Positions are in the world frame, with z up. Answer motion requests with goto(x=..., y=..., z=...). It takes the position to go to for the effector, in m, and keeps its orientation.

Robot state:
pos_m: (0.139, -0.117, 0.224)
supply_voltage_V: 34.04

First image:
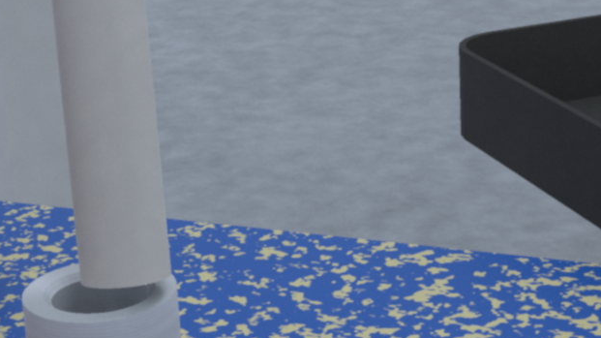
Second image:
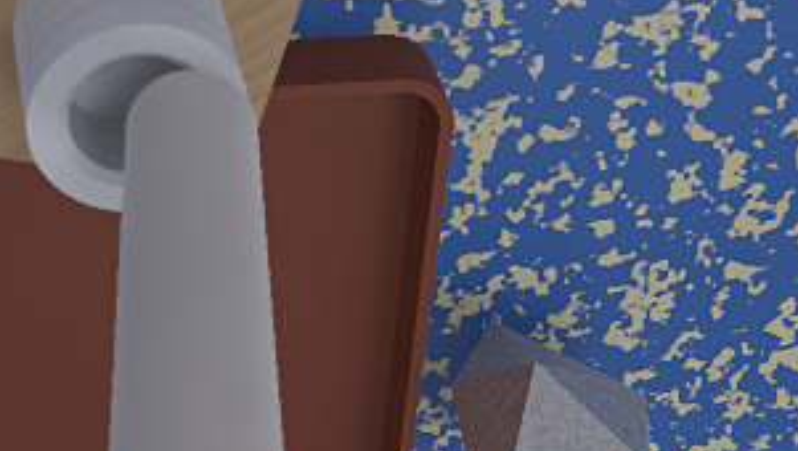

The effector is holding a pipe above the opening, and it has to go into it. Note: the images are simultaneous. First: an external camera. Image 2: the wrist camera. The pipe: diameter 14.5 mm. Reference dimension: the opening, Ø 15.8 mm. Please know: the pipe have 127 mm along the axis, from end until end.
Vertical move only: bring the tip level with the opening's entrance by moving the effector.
goto(x=0.139, y=-0.117, z=0.221)
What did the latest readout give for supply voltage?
34.04 V
